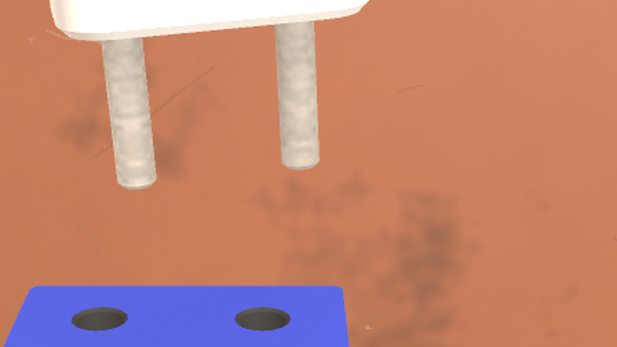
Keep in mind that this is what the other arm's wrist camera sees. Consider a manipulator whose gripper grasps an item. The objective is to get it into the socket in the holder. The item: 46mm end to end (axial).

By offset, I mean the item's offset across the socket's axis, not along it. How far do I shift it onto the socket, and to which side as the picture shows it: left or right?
5.0 mm to the left
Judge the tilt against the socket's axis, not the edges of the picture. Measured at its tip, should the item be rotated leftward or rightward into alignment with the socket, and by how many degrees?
Leftward, 3°
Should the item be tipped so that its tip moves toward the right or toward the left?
Its tip should move toward the left.
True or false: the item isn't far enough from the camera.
False
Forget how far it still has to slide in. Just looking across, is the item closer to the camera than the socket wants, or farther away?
farther away
